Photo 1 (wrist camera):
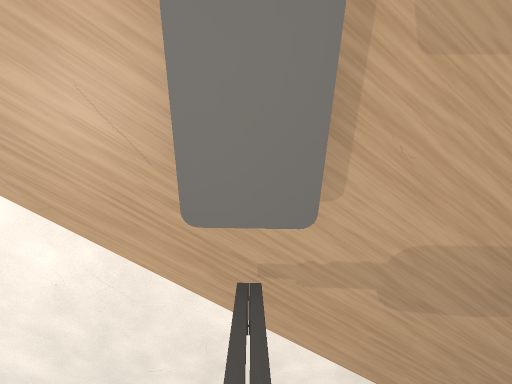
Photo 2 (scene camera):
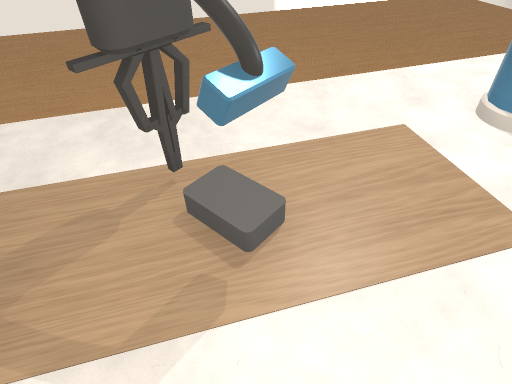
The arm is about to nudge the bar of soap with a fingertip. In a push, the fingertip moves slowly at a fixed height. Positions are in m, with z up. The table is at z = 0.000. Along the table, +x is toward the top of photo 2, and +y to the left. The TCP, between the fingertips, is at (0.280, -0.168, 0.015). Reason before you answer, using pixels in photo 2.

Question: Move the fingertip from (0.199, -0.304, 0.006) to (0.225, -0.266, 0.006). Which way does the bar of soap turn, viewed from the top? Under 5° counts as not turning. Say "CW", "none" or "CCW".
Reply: Center of mass: (234, 204)
Path: (317, 231) to (272, 210)
Looking along the push, its line passes 0.019 m right of the center of mass.
Pushing on the right turns it counterclockwise.
Answer: CCW
